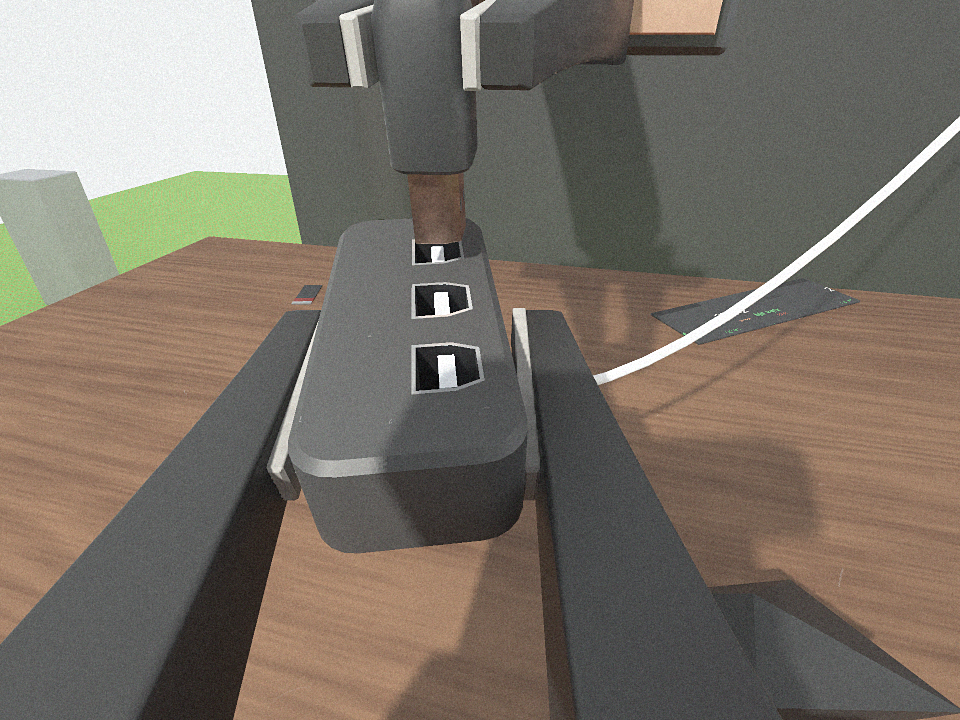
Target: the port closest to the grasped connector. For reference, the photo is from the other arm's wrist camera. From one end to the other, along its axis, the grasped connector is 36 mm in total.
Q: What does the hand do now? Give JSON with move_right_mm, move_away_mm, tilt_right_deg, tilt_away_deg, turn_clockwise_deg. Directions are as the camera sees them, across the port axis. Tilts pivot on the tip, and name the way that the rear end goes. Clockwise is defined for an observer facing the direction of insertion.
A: {"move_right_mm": -1.0, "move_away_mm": 3.5, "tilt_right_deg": 1, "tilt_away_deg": 1, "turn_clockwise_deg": -11}
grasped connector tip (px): [441, 233]
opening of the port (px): [437, 250]
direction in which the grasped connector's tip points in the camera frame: [0.02, 0.77, 0.64]
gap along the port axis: 4.8 mm
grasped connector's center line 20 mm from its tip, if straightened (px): [433, 100]
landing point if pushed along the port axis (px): [443, 259]
